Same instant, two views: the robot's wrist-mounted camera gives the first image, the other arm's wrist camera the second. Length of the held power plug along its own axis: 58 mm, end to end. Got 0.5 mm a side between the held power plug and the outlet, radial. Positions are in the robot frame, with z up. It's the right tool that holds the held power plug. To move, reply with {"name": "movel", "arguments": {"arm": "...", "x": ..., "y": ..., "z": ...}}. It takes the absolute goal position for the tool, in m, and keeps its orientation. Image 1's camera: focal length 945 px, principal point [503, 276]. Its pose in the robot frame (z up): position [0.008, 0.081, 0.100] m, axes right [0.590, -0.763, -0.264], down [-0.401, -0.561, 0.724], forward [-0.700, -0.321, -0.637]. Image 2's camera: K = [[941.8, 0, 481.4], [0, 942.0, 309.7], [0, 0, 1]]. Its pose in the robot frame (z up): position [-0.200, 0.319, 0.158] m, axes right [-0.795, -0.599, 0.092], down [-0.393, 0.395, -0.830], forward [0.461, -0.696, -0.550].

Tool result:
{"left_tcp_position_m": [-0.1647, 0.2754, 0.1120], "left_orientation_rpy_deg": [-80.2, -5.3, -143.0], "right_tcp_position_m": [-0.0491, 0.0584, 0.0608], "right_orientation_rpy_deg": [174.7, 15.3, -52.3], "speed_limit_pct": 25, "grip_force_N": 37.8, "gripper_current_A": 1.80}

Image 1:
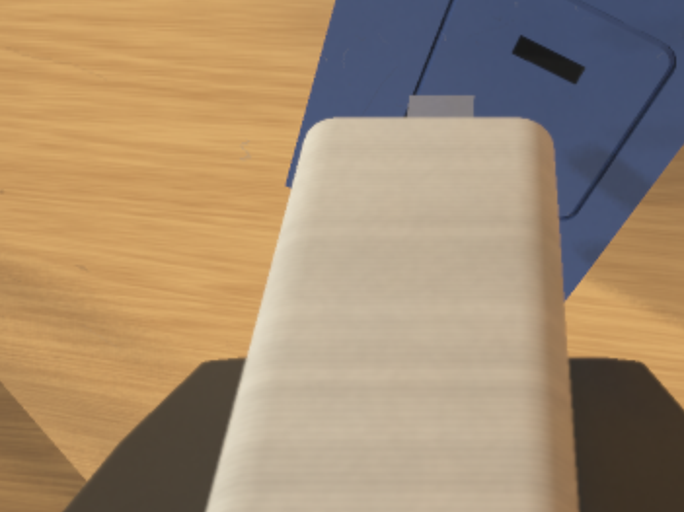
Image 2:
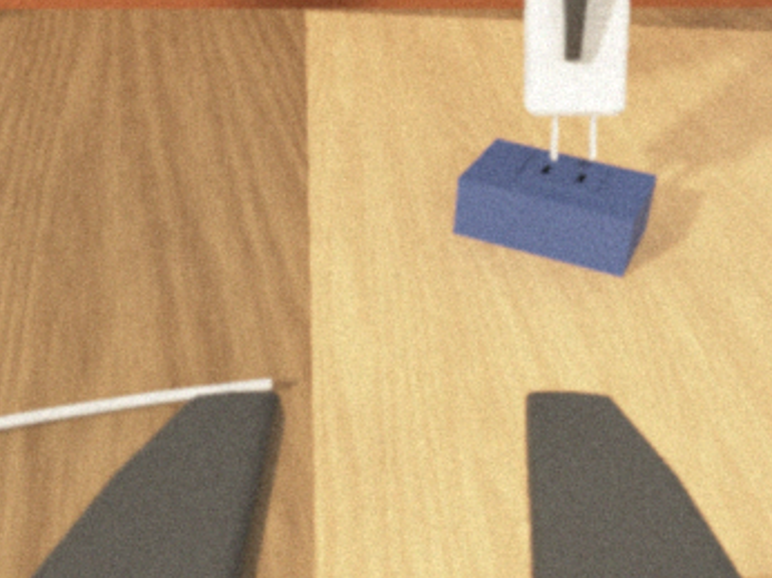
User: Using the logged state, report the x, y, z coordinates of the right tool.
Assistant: [-0.0491, 0.0584, 0.0608]
